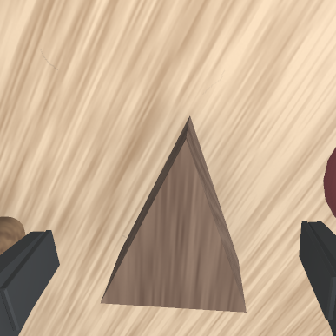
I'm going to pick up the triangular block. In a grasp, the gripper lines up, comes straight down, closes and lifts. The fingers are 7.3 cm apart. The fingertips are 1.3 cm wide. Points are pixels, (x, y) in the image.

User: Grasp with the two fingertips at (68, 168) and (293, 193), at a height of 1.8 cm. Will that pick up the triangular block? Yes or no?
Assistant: Yes
